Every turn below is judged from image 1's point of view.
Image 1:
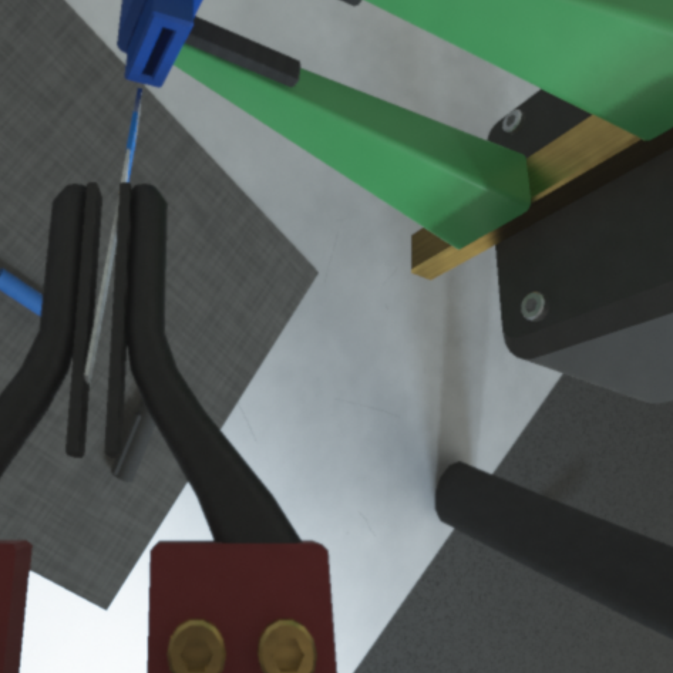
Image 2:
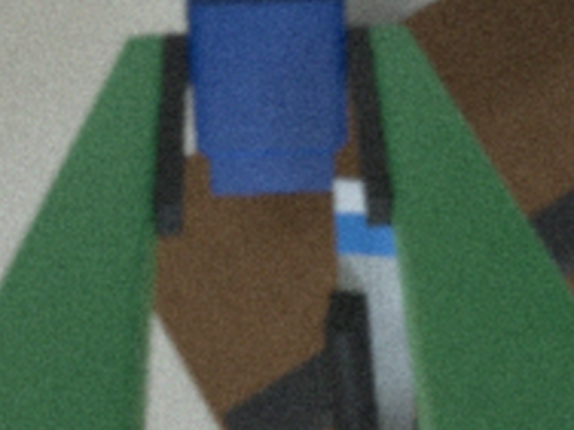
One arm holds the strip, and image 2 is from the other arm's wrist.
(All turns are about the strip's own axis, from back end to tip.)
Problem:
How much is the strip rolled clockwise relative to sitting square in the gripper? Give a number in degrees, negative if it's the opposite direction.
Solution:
8
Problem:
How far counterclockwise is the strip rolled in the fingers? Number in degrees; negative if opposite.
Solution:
-8
